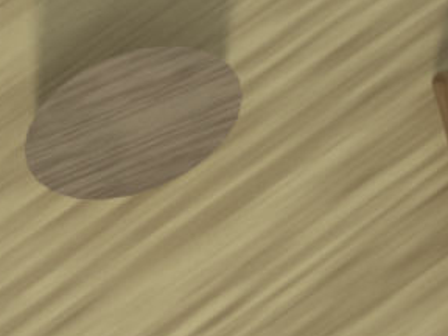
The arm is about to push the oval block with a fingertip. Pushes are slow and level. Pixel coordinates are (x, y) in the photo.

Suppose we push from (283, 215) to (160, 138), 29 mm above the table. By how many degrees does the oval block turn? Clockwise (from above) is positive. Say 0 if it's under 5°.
0

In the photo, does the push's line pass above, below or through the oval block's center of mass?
Through it

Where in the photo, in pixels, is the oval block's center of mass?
(131, 118)

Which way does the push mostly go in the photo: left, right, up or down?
left
